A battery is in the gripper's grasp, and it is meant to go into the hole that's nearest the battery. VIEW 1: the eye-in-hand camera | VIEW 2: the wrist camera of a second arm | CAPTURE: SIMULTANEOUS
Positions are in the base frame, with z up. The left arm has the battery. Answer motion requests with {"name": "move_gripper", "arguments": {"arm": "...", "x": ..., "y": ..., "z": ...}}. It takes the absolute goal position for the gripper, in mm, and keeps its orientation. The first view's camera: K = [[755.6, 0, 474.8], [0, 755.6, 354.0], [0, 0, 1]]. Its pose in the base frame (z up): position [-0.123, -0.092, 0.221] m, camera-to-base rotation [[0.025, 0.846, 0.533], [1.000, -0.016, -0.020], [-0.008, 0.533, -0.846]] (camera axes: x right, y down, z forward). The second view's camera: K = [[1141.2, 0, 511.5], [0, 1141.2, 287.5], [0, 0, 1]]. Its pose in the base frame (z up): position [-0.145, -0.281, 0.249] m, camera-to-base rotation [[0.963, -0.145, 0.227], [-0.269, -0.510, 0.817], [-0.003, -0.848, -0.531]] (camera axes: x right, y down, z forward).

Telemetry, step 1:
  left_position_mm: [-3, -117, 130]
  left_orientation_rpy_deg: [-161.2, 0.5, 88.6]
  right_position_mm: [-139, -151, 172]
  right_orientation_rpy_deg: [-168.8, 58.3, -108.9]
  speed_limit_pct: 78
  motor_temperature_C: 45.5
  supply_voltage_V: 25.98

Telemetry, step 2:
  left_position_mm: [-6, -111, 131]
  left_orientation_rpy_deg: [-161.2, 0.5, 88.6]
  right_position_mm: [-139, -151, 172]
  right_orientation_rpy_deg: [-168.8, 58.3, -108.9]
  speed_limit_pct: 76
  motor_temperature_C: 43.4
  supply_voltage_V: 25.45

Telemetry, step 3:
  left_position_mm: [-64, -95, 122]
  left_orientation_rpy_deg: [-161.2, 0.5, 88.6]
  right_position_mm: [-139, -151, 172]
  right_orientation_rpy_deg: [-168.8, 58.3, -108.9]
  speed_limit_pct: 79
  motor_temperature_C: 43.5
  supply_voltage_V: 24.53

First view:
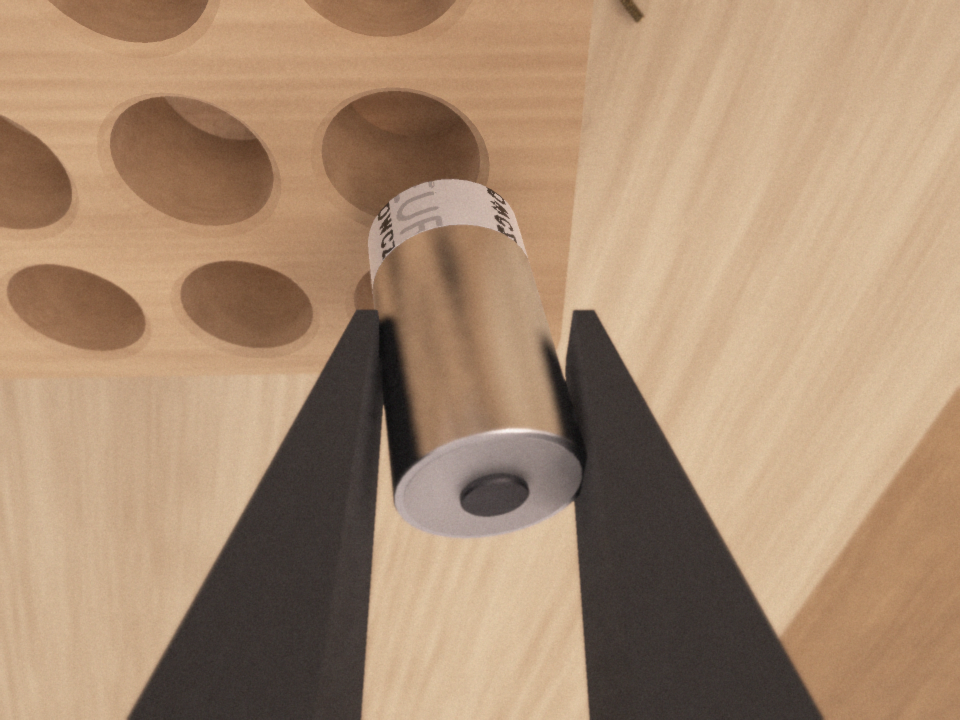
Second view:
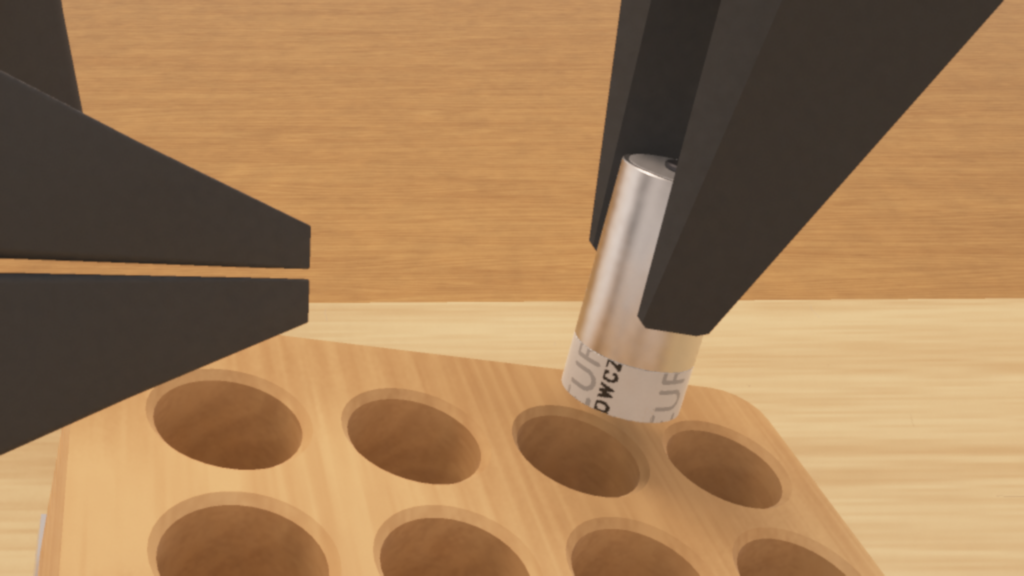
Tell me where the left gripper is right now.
[-64, -95, 122]
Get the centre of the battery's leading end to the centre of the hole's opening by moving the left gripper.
{"name": "move_gripper", "arguments": {"arm": "left", "x": -75, "y": -102, "z": 115}}
